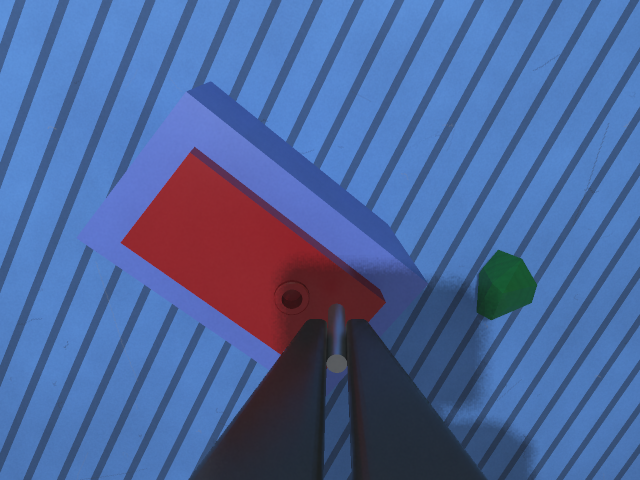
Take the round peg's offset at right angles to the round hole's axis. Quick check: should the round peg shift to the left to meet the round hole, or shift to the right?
It should shift to the left.

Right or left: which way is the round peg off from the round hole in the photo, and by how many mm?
Right, 11.2 mm

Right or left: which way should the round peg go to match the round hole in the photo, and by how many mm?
Left, 11.2 mm

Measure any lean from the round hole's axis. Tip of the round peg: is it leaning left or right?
Right.

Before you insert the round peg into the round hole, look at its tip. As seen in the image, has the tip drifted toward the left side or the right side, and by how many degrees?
The right side, 6 degrees

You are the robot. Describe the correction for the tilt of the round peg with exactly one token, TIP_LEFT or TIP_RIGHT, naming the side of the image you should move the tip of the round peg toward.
TIP_LEFT

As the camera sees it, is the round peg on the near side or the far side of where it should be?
the far side

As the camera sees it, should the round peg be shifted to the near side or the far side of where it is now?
the near side

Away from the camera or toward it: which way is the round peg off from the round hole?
away
